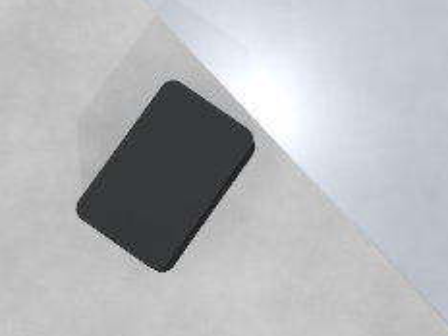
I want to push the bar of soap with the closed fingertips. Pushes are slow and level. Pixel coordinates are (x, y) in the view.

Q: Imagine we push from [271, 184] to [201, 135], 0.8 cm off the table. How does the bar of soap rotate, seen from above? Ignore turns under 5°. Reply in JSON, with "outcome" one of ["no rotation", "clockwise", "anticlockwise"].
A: {"outcome": "anticlockwise"}
